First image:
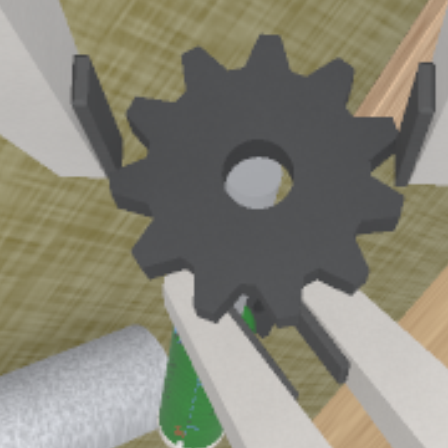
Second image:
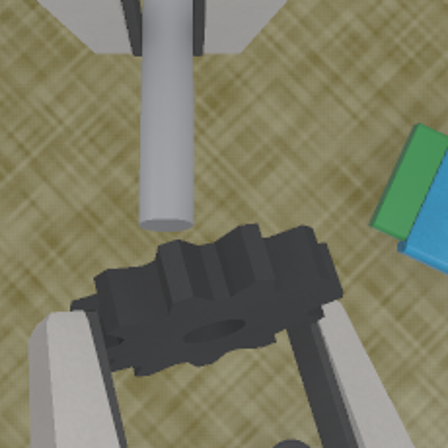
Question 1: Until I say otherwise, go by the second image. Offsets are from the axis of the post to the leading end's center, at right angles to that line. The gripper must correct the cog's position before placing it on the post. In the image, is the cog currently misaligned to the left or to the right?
To the right
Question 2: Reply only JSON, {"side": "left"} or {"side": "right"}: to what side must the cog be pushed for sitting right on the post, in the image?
{"side": "left"}
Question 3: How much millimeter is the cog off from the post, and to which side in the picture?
5.6 mm to the right
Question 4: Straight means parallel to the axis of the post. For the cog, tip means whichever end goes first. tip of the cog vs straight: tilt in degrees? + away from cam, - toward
+8°
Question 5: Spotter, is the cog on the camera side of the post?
Yes
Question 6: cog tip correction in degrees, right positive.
15
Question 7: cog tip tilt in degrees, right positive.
-15
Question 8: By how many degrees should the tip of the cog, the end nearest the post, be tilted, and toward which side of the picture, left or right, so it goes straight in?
15° to the right
